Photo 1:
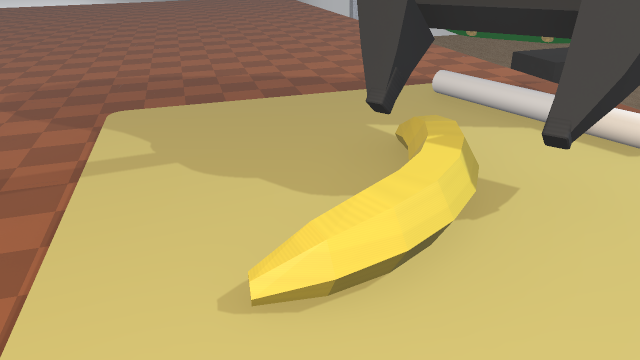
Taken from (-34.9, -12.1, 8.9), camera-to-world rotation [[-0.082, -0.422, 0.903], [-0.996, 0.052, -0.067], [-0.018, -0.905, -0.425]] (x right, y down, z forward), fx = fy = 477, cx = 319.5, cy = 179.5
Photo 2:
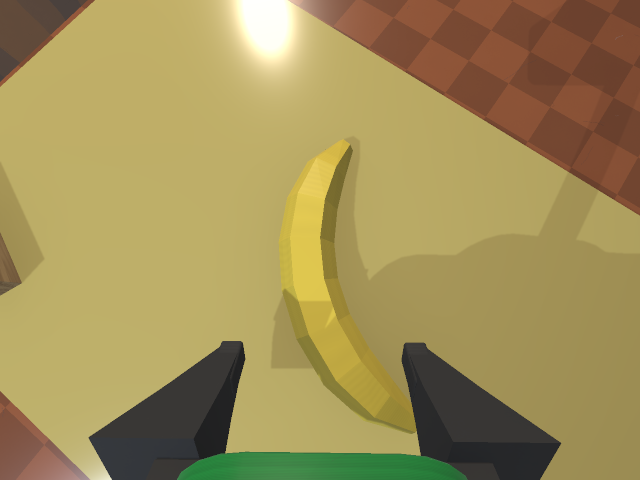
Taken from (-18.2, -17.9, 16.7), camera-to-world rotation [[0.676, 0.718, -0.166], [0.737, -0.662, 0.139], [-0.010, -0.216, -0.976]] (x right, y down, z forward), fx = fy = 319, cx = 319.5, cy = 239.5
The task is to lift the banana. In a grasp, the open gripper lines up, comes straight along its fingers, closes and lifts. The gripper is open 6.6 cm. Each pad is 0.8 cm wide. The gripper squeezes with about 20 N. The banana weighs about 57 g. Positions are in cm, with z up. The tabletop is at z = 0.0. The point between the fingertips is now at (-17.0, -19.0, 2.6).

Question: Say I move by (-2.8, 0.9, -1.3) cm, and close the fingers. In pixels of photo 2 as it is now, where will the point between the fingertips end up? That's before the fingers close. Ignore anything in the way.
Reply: (297, 289)

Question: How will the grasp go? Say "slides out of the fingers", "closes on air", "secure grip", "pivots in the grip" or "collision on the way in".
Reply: secure grip

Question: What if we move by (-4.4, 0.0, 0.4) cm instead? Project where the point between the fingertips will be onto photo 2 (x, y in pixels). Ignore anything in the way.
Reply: (254, 273)

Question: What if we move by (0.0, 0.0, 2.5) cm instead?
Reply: (323, 359)
